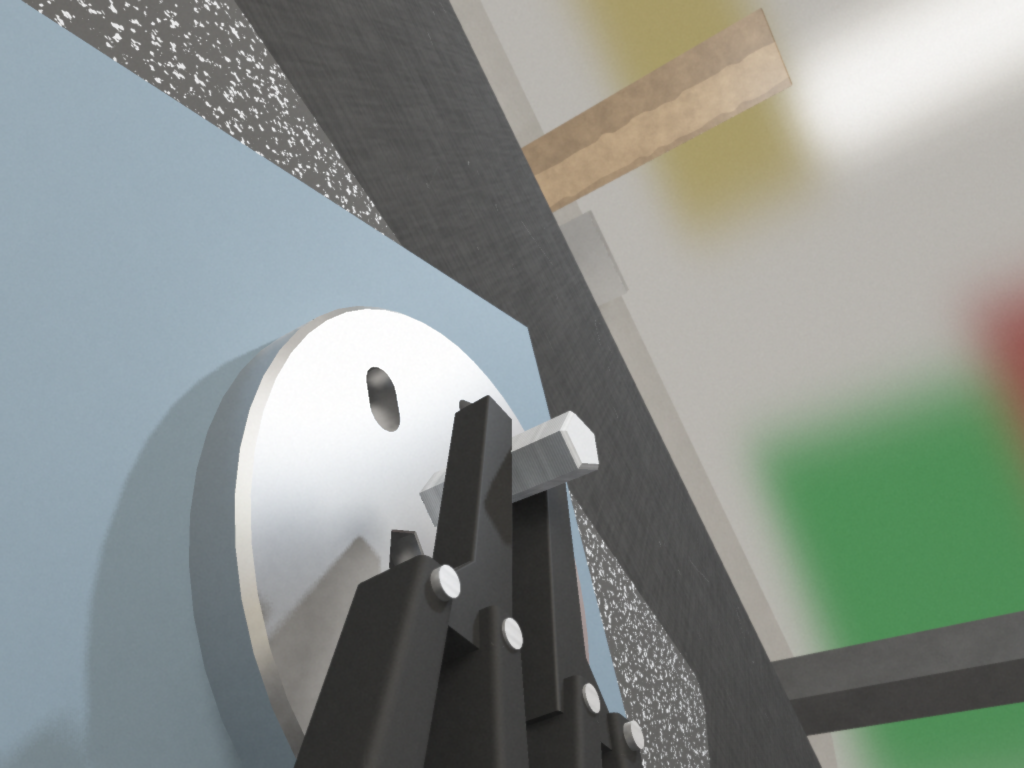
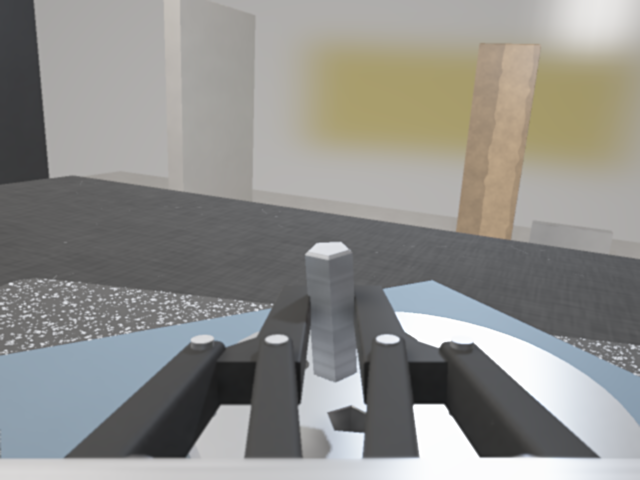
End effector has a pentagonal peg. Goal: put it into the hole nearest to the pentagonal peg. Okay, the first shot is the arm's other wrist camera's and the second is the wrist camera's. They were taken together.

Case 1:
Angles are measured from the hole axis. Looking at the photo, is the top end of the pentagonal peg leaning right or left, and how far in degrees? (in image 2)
Left, 6°
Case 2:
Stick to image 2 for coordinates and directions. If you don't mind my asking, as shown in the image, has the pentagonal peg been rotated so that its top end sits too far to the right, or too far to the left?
Its top end sits 6° too far to the left.
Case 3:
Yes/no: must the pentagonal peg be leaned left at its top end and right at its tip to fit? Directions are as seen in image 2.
no
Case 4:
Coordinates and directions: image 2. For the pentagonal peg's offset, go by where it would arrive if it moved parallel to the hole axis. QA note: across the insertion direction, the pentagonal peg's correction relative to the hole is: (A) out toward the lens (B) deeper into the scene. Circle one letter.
A
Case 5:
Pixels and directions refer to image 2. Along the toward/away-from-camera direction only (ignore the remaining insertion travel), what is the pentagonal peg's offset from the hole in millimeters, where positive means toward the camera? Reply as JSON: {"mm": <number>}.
{"mm": -7.9}
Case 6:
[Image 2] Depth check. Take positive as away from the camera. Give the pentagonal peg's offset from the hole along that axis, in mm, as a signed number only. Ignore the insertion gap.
+7.9
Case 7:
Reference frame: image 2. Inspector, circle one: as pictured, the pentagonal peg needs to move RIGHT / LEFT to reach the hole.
Right
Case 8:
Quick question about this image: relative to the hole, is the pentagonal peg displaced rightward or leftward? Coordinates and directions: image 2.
It's displaced leftward.
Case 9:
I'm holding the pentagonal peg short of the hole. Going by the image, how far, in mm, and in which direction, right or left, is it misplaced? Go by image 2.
5.6 mm, left
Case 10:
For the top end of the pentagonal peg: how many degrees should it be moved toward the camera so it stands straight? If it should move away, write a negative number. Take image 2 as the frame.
-4°
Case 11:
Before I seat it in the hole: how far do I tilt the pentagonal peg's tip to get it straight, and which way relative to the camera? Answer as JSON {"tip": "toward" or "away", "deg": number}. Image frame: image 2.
{"tip": "toward", "deg": 4}
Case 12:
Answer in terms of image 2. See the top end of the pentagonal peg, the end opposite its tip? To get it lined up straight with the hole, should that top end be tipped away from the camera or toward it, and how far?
Away from the camera, 4 degrees.
